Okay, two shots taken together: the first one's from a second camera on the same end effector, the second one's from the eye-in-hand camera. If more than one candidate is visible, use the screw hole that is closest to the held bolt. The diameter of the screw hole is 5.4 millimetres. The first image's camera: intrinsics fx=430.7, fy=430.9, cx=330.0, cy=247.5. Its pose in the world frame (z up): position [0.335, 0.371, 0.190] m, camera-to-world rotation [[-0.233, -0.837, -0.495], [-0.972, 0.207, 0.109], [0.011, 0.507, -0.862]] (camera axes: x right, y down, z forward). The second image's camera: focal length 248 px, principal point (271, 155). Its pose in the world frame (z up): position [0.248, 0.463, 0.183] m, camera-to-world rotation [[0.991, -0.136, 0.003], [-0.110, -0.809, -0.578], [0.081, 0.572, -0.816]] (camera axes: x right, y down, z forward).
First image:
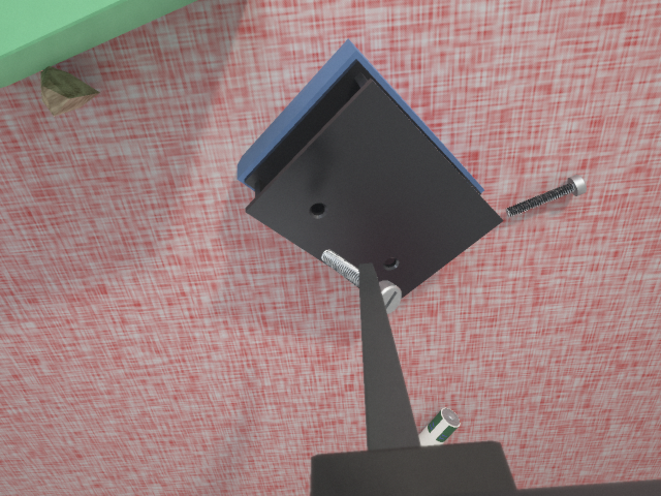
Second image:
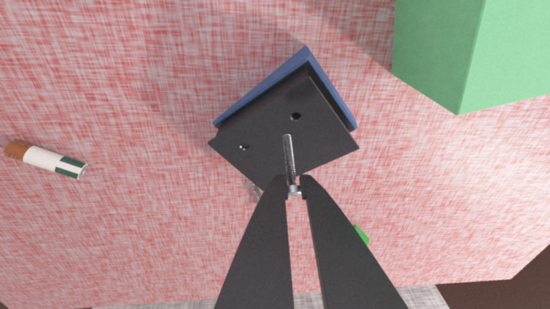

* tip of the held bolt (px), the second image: (286, 135)
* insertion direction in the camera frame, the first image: [-0.17, -0.63, 0.76]

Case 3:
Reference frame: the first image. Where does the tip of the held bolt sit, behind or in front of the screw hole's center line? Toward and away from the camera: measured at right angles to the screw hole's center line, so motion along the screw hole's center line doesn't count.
behind

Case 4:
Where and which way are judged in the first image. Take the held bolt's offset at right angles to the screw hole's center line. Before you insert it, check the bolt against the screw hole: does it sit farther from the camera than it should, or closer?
Farther
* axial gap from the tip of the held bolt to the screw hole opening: 20.6 mm
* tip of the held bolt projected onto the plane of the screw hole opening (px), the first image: (318, 221)
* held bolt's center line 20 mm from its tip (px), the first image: (360, 279)
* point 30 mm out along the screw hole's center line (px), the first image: (331, 262)
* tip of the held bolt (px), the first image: (327, 255)

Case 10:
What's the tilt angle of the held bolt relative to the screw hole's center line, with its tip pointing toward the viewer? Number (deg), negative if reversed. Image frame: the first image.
-8

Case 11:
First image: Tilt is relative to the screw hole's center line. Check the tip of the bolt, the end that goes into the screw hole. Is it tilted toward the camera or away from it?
Away from it

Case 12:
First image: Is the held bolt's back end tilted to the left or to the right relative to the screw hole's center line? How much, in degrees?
right, 24°
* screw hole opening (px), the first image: (318, 210)
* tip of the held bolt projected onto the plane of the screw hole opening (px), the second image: (288, 115)
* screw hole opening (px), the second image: (296, 116)
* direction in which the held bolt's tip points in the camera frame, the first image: [-0.53, -0.36, 0.77]
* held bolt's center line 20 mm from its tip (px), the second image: (290, 168)
